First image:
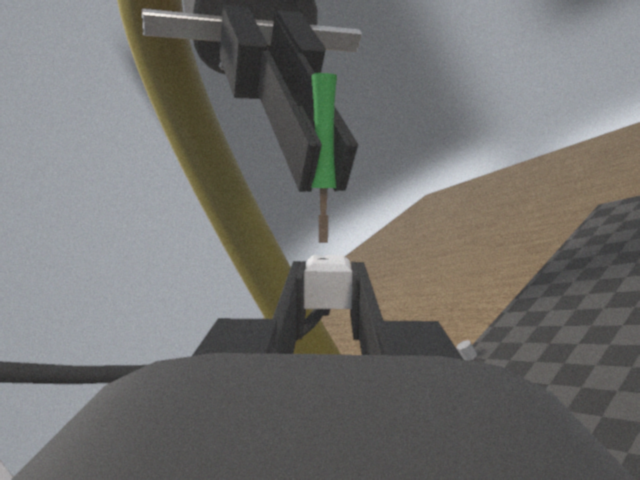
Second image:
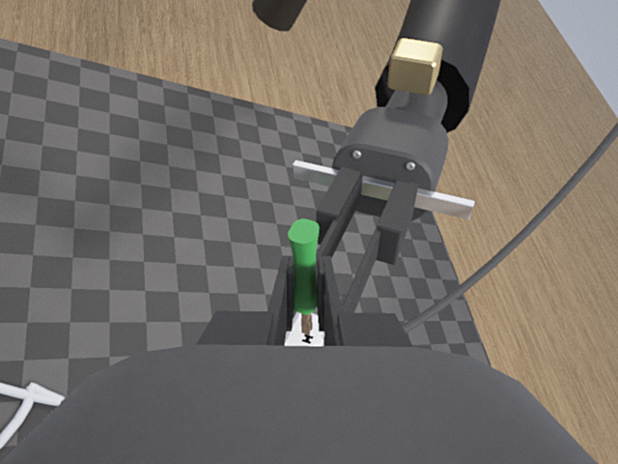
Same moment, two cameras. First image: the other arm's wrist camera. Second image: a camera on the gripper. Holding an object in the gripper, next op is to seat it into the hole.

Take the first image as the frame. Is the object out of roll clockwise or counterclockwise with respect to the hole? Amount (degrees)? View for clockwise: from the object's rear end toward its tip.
Hard to tell from this view: probably between 15° clockwise and 16° counterclockwise. I'd look again from closer, or from another side.
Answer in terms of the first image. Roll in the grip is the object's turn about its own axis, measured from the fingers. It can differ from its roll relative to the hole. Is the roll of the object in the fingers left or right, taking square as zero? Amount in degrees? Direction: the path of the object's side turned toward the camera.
Can't tell exactly from this view: somewhere between 30° left and 1° right. I'd look again from closer, or from another side.
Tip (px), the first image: (323, 242)
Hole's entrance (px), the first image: (322, 258)
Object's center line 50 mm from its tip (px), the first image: (324, 108)
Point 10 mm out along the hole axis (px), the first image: (323, 232)
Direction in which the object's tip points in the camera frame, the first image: [-0.01, 0.99, 0.12]
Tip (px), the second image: (307, 331)
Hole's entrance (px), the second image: (307, 339)
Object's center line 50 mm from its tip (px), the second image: (304, 253)
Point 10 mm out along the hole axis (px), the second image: (307, 326)
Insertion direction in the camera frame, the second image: [0.01, 0.69, 0.73]
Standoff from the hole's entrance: 6.2 mm
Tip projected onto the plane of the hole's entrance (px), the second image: (307, 338)
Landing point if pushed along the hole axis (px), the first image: (323, 258)
